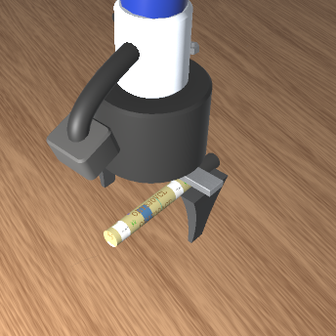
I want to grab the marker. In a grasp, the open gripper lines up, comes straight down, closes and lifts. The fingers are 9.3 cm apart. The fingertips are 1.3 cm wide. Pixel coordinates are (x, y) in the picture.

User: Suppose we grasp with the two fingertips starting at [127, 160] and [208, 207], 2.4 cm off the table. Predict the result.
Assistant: The fingers miss it, and close on air.
